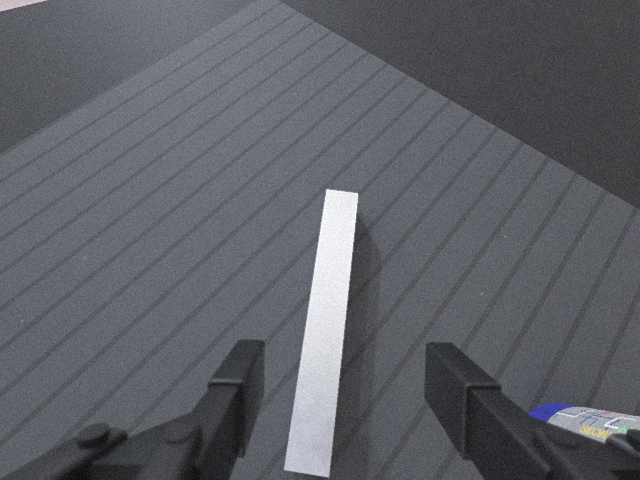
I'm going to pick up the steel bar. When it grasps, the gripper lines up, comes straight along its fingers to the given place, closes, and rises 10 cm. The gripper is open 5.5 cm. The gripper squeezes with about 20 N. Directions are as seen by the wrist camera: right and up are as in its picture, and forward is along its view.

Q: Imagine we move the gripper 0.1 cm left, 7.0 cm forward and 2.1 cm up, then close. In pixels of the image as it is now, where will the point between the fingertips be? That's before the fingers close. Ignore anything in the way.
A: (333, 281)

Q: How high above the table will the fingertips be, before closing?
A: 1.0 cm

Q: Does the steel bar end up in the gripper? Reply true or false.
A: true
